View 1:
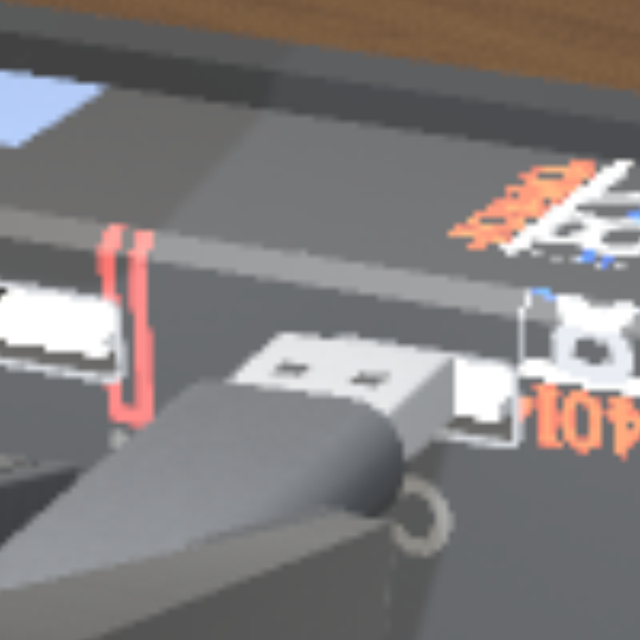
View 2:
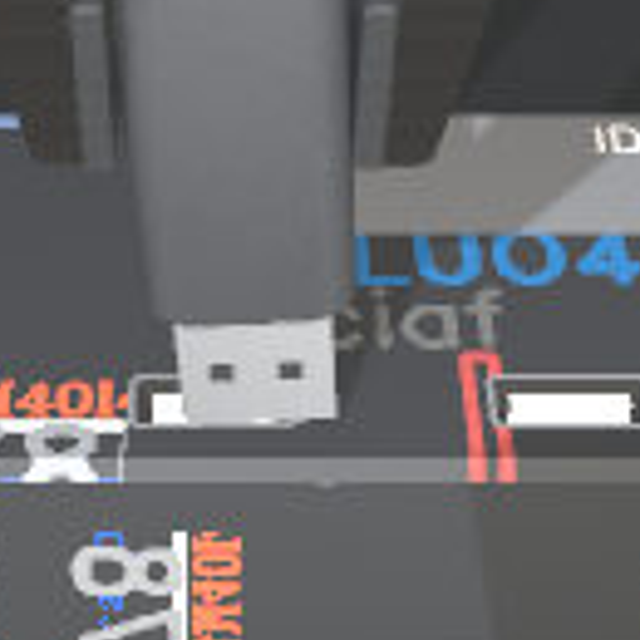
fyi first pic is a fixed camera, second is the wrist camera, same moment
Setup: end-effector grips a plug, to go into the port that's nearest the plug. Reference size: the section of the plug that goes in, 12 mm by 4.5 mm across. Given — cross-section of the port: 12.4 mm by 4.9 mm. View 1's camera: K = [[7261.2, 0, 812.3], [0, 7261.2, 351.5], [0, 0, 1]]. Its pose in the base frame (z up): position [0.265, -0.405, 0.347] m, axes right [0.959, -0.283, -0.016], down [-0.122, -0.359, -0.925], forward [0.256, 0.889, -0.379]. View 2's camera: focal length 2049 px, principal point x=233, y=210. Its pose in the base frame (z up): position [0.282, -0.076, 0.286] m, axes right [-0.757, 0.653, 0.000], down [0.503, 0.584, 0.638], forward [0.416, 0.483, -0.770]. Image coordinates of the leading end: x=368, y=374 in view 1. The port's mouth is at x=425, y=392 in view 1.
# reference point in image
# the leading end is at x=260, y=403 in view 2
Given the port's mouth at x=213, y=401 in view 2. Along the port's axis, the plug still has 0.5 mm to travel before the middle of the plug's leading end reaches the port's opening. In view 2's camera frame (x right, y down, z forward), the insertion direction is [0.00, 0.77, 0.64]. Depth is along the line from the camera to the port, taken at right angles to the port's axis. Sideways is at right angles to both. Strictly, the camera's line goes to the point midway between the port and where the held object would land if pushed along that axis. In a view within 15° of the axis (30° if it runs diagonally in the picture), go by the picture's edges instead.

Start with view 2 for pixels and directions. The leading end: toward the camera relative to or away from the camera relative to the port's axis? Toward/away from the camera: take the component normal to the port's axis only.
Toward
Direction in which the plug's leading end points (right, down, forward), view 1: [0.35, -0.36, 0.86]
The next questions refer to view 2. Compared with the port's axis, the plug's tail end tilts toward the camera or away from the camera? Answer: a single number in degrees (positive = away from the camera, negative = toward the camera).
-0.1
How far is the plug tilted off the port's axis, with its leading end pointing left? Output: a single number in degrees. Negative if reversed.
-3.8
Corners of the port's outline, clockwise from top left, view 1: x=337, y=342, x=511, y=370, x=514, y=441, x=340, y=413
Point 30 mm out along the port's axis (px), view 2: x=210, y=97
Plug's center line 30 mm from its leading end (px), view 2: x=235, y=99
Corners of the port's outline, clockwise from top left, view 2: x=136, y=379, x=290, y=379, x=291, y=423, x=134, y=423
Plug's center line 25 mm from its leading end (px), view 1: x=202, y=524
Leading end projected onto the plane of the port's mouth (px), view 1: x=372, y=371
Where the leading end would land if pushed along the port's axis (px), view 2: x=260, y=408
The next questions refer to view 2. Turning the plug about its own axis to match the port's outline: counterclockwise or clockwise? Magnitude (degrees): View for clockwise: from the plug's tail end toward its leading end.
0.0°
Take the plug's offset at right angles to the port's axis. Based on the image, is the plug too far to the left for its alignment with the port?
No
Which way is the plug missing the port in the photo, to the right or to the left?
It's missing it to the right.
